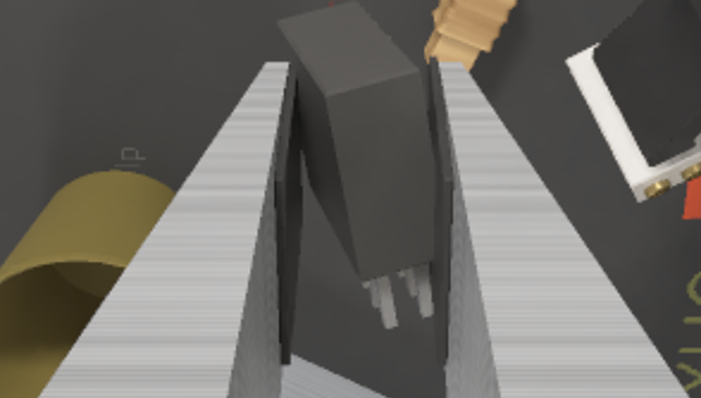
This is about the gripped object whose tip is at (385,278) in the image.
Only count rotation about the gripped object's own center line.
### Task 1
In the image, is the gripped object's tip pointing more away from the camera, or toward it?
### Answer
away
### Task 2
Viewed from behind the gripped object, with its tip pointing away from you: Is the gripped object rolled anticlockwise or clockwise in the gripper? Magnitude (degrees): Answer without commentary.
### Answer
16 degrees anticlockwise
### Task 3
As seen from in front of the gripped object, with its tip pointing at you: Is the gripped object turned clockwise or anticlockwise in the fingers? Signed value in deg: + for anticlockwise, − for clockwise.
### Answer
-16
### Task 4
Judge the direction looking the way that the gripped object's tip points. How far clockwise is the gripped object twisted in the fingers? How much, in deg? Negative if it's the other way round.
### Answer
-16
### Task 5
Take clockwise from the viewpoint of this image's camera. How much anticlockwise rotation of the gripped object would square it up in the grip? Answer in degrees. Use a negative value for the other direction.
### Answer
-16
